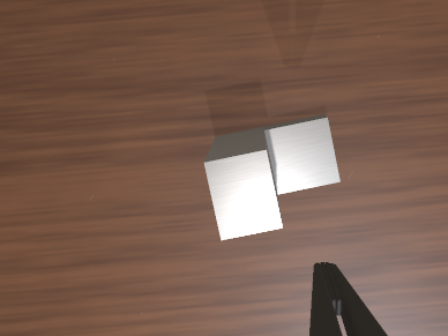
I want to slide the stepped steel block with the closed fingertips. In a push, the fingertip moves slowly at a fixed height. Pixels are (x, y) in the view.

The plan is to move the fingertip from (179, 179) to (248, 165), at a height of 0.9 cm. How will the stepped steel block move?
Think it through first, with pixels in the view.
In the view, it goes mostly right.
The center of mass is at (257, 171). Projected to the push's height, it's at (257, 163).
The push's line passes through the center of mass.
Pushing right, through the center of mass, slides it with almost no turn.
Answer: It slides along with almost no turn.
